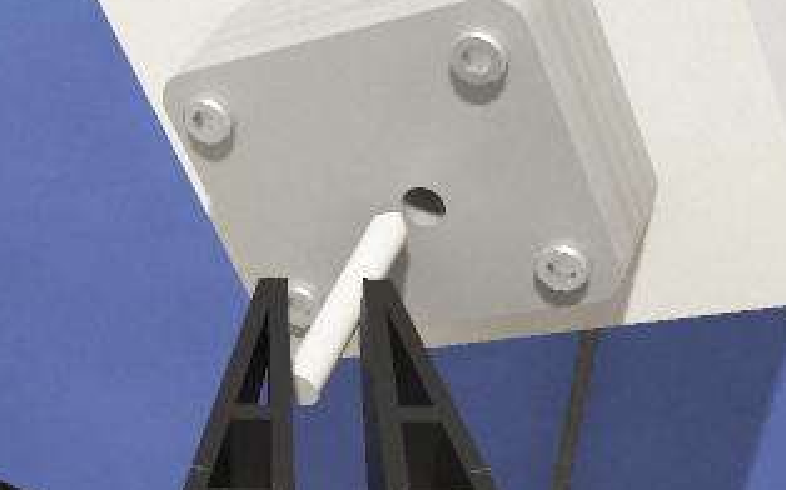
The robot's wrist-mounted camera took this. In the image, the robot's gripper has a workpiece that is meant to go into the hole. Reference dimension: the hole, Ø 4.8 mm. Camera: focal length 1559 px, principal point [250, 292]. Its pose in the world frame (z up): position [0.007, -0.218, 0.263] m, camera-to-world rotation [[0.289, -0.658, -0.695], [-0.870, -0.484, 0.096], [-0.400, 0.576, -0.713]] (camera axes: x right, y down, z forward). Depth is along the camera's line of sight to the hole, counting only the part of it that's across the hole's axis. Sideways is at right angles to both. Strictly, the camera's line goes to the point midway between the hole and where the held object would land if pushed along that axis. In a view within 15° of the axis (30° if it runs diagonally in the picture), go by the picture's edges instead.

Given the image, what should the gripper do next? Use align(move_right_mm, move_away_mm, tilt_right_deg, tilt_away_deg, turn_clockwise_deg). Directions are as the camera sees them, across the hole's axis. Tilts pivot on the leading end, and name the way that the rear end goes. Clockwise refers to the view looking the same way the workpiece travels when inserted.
align(1.9, -2.7, -1, -5, 0)
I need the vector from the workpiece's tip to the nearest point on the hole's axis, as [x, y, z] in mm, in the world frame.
[2.6, -2.0, 0.0]
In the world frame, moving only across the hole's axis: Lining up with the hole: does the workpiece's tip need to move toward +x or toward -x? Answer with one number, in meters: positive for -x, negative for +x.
-0.0026
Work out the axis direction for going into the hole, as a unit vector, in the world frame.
[0.00, 0.00, -1.00]
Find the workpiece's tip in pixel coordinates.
[397, 215]
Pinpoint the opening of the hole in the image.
[423, 206]
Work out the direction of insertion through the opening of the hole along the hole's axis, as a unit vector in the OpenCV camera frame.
[0.40, -0.58, 0.71]
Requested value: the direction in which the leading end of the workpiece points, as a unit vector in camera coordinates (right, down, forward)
[0.41, -0.64, 0.65]
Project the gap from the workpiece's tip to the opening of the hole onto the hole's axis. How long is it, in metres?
0.0002 m
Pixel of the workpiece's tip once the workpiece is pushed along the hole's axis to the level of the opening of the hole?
[397, 214]
